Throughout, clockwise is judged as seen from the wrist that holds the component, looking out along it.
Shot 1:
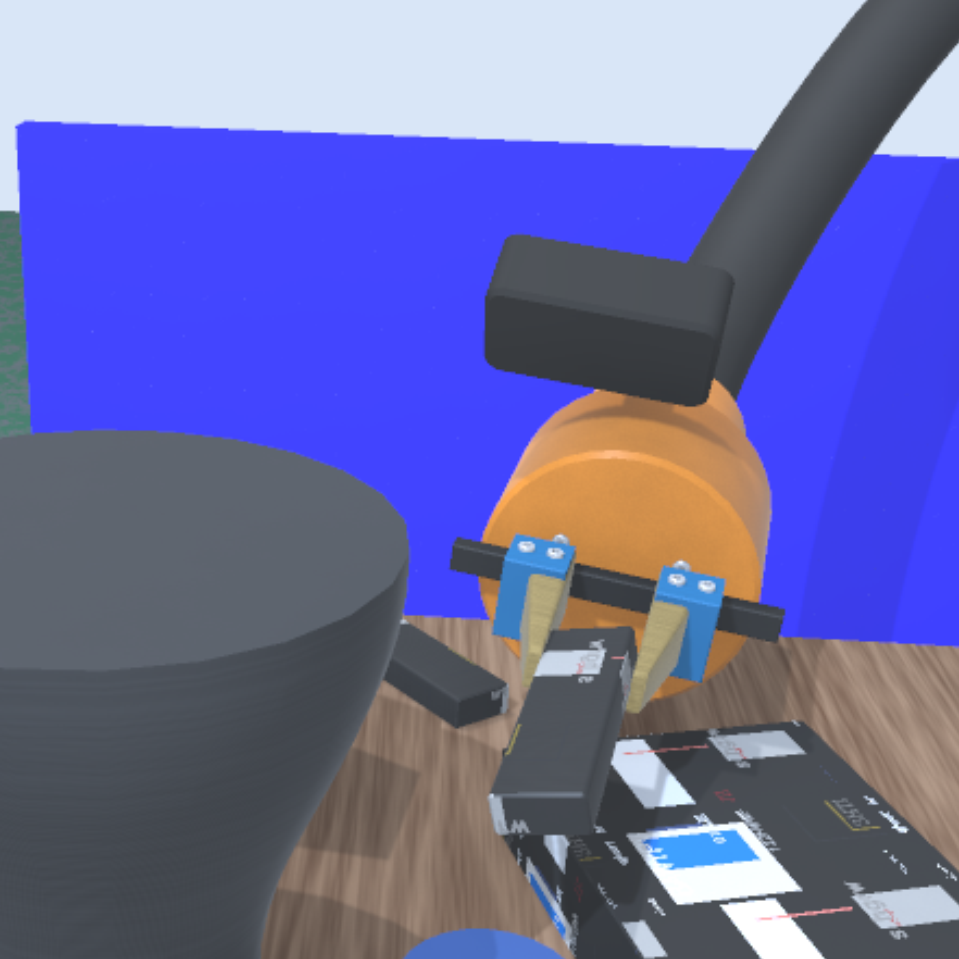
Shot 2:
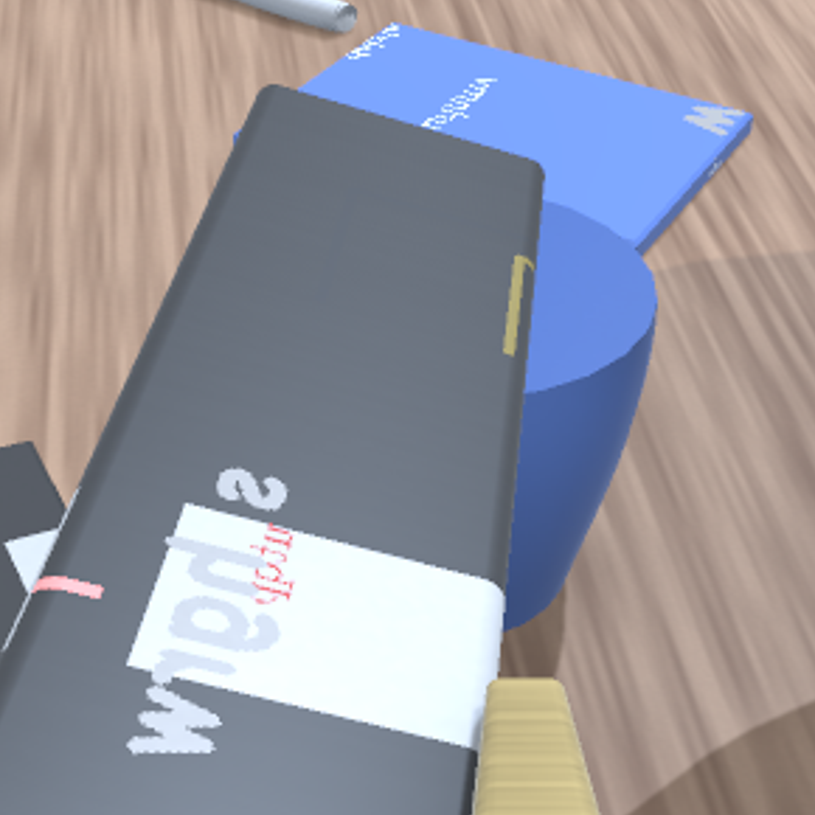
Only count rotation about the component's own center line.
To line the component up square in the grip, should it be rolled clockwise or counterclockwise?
counterclockwise
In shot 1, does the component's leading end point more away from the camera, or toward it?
toward
